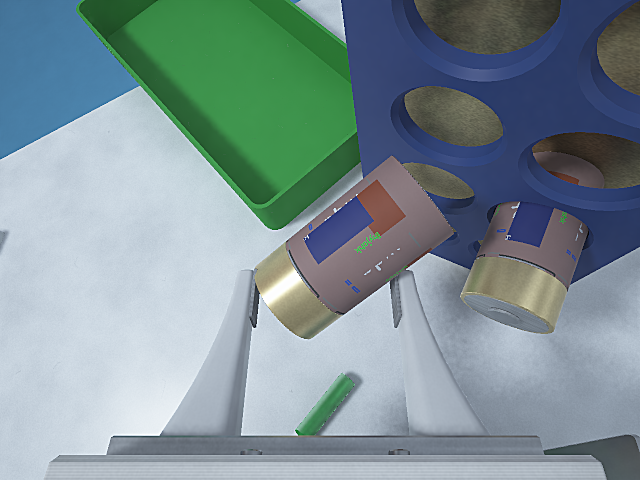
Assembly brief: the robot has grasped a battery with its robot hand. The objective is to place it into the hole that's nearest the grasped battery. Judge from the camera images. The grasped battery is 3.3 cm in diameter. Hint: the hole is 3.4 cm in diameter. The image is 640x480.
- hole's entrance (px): x=445, y=130
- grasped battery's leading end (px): x=423, y=193
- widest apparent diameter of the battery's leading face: 100 px
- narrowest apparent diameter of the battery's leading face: 7 px
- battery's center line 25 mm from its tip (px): x=363, y=239
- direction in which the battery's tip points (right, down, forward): [0.77, -0.61, -0.20]
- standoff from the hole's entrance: 18.2 mm
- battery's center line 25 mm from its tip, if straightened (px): x=392, y=259
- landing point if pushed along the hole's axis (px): x=443, y=149
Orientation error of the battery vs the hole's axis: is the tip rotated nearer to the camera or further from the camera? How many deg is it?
nearer, 22°
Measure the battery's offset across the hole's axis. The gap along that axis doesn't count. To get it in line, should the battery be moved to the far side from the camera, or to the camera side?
To the camera side, 10.5 mm.
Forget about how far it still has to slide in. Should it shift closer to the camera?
Yes
